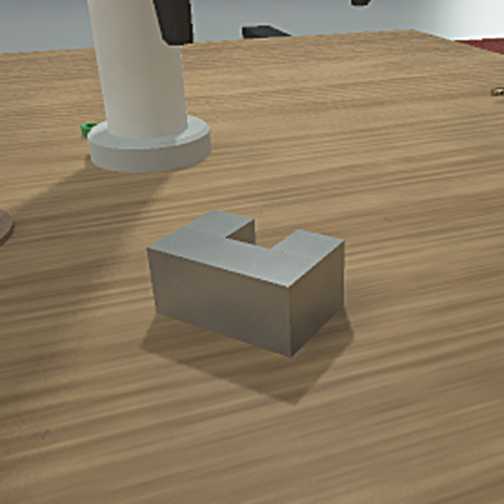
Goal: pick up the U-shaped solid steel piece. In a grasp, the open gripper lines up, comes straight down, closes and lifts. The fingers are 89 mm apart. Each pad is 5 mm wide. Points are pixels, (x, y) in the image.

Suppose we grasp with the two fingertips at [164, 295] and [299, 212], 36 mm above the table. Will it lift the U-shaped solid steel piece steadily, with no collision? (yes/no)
no
